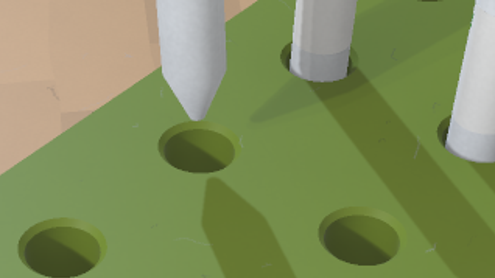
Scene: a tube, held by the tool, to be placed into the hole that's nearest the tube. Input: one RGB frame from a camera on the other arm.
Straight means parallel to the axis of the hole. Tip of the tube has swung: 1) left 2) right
2

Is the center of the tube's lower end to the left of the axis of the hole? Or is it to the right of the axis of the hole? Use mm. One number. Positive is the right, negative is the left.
-0.6

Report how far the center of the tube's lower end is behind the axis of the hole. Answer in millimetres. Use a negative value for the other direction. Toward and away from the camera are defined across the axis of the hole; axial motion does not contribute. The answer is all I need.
-1.2

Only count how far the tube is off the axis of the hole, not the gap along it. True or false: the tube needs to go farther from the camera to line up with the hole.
True
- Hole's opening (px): (199, 146)
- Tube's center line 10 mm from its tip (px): (193, 60)
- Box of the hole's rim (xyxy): [163, 124, 235, 169]
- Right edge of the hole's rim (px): (235, 147)
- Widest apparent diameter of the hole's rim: 72 px
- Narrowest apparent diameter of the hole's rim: 45 px
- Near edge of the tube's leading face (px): (197, 120)
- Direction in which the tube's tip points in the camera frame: [0.09, 0.64, 0.77]
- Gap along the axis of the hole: 6.7 mm
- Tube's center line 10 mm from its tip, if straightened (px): (199, 59)
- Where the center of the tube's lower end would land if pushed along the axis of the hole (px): (195, 151)
